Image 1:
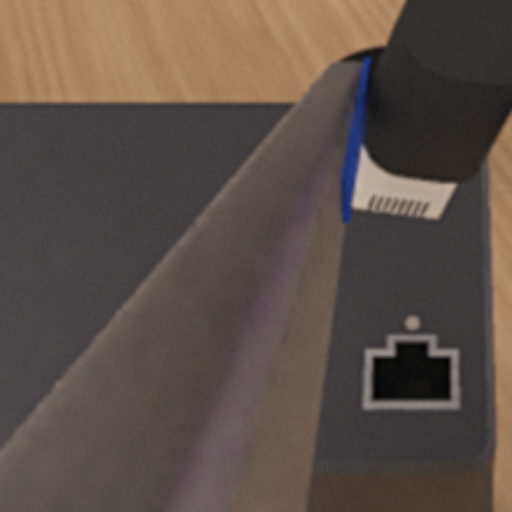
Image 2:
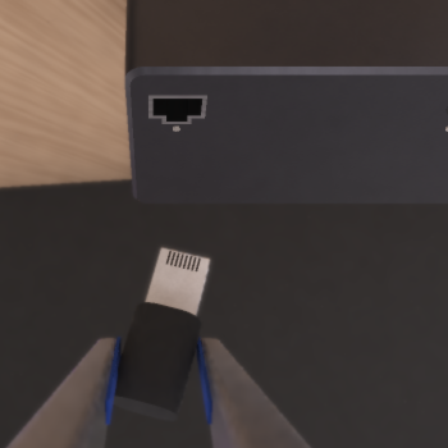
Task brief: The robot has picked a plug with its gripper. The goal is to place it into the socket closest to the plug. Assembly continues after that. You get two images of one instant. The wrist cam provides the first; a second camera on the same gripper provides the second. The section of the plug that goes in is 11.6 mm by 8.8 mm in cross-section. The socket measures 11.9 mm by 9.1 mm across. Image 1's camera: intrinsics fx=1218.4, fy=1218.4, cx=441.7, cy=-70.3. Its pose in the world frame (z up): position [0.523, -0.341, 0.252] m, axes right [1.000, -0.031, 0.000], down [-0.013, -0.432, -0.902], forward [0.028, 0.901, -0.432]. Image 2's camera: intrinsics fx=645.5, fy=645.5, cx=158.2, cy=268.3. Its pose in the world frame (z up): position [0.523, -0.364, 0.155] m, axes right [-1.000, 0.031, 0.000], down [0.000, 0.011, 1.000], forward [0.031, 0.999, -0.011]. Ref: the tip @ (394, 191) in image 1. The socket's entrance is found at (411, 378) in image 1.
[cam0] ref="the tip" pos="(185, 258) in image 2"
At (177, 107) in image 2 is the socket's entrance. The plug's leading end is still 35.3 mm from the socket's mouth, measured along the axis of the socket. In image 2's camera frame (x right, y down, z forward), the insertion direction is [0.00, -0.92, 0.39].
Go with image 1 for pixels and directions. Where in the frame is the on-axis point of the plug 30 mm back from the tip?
(455, 63)
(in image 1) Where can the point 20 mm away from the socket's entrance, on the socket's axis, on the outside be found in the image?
(408, 320)
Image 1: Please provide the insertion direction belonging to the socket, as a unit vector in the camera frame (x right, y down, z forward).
[0.00, 0.67, 0.74]
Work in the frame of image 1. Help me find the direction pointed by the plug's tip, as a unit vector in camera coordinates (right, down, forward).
[-0.26, 0.64, 0.72]
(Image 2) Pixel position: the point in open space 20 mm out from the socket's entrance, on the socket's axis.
(178, 178)
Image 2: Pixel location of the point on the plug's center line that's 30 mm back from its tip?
(151, 379)
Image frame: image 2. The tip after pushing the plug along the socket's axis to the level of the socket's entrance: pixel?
(182, 133)
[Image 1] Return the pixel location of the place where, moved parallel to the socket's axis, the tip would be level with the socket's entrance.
(401, 308)
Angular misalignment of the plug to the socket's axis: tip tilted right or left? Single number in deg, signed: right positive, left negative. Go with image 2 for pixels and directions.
15
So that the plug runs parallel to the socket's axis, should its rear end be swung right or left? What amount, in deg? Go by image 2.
Right, 15°
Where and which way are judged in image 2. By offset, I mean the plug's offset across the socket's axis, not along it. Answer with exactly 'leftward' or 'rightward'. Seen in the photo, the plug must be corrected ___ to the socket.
leftward
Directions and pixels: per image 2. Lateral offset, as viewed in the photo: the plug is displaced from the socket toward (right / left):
Right
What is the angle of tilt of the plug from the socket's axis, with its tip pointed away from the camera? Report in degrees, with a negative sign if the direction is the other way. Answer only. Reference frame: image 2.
1
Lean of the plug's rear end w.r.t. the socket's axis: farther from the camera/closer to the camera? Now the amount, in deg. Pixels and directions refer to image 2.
Closer, 1°
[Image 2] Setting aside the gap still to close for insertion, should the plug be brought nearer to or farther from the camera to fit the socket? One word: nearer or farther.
nearer
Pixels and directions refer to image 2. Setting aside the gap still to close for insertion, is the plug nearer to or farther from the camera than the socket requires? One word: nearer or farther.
farther
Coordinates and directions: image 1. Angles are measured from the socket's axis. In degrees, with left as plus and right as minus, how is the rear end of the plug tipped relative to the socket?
-15°
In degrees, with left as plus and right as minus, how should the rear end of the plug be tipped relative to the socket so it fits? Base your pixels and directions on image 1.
+15°
